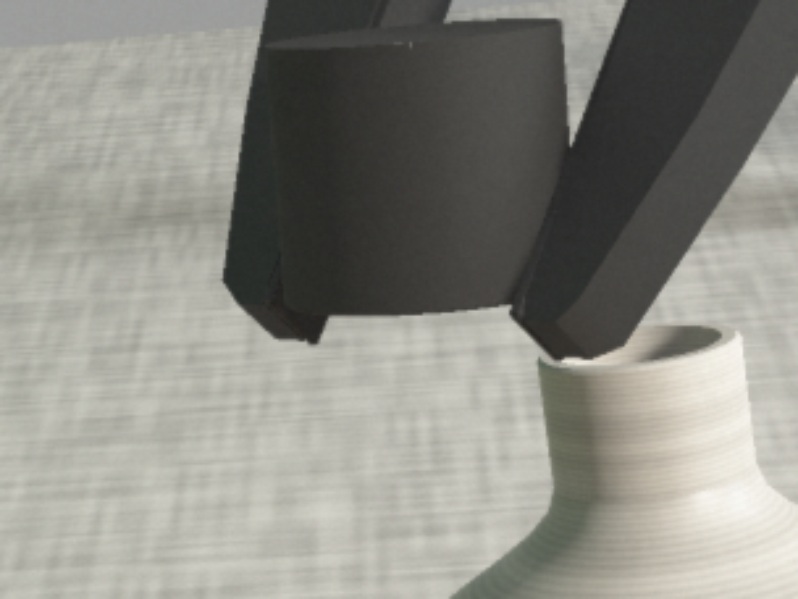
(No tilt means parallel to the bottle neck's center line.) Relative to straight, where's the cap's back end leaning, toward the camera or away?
It's leaning away from the camera.
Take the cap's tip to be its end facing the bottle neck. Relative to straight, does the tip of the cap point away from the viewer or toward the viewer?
toward
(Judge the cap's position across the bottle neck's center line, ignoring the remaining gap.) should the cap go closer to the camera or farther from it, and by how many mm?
farther from the camera, 25 mm
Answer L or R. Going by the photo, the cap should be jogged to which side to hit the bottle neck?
R
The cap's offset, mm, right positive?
-18 mm
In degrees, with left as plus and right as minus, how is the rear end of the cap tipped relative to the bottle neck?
-4°
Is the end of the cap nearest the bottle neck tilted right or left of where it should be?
left
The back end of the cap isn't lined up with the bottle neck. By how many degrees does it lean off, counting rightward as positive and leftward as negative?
+4°
